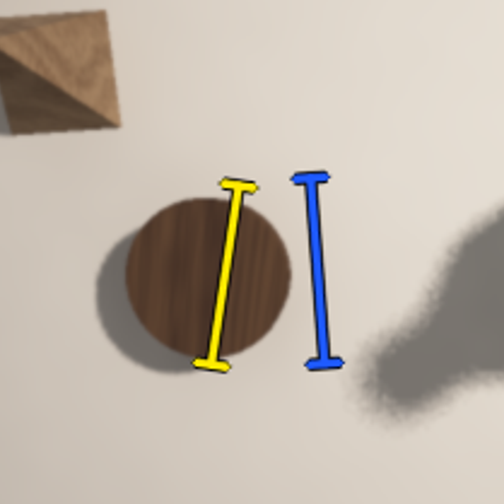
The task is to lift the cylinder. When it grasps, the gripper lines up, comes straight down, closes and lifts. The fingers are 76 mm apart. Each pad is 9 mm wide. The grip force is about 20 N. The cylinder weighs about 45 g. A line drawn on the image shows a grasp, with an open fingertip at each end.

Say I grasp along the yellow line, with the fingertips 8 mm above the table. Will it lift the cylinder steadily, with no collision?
Yes
